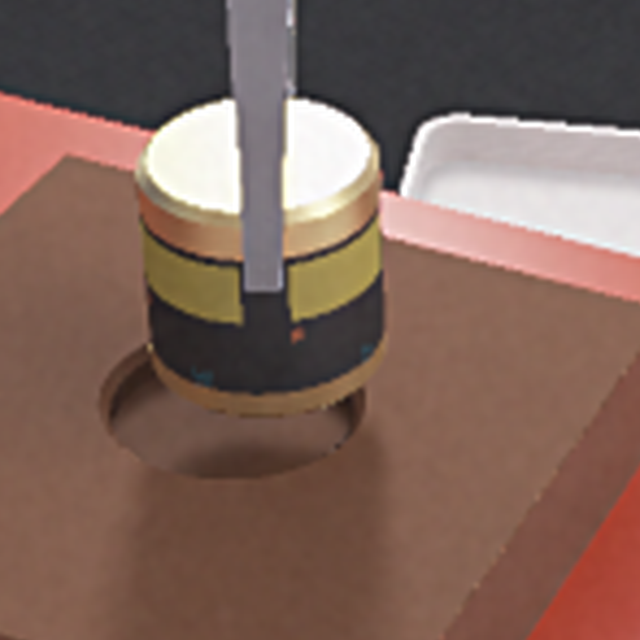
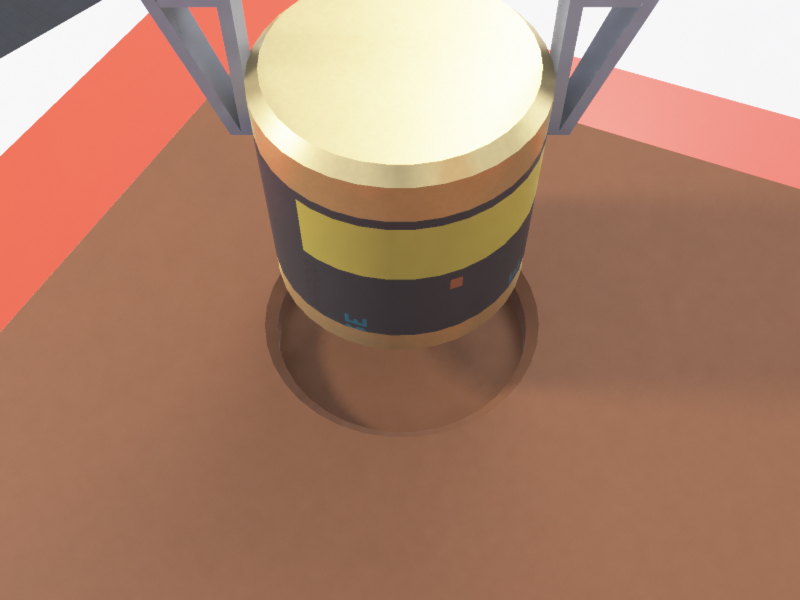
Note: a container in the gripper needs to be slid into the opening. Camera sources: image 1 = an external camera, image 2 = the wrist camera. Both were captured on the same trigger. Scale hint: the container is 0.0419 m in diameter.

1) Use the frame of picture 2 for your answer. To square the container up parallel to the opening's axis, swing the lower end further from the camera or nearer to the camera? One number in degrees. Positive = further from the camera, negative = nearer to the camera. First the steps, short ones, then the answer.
Lower end at (400, 251)
30 mm back along its center line: (400, 126)
If it were straight, that would be at (400, 120)
The difference has a component of 5.7 px nearer to the camera
At about 4.71 px/mm, that's 5.7 / 4.71 = 1.2 mm
Its top leans asin(1.2 / 30) = 2° that way, so its lower end points further from the camera
Answer: -2

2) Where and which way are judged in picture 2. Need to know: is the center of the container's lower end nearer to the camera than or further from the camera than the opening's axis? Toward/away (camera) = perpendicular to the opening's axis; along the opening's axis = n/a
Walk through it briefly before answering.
Picture 2: lower end at (400, 251), opening at (401, 314)
Picture 1: lower end at (269, 356), opening at (232, 399)
Let g be the gap along the axis, d the offset away from picture 2's camera, and s the offset to the right in picture 2
s ≈ -0.3 mm
In picture 2 it looks 10.9 mm out along the axis: 0.58 g + 0.82 d = 10.9
In picture 1 it looks 7.5 mm out along the axis: 0.81 g - 0.04 d - 0.58 s = 7.5
Solving: g = 9.4 mm, d = 6.7 mm
Answer: further
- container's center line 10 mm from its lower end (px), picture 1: (266, 310)
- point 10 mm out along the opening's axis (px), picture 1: (231, 353)
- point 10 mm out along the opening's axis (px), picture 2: (401, 280)
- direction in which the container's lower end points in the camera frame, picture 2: [0.00, 0.56, 0.83]
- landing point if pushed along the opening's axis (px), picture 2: (400, 284)
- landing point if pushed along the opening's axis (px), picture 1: (270, 398)
